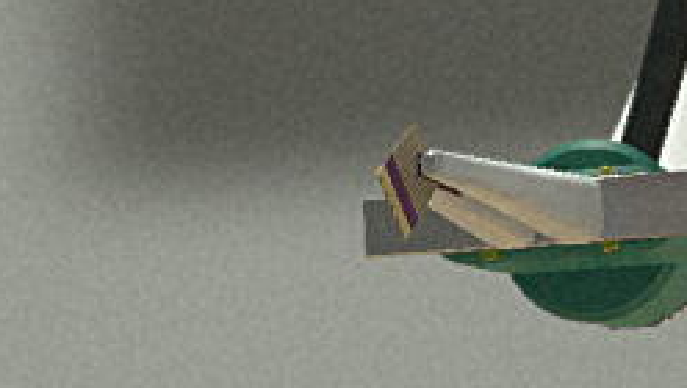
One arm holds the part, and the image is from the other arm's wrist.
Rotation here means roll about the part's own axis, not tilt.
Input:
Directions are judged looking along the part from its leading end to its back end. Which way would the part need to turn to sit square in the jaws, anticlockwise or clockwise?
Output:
Clockwise

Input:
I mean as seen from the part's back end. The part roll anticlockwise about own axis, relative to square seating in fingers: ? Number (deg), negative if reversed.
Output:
-10
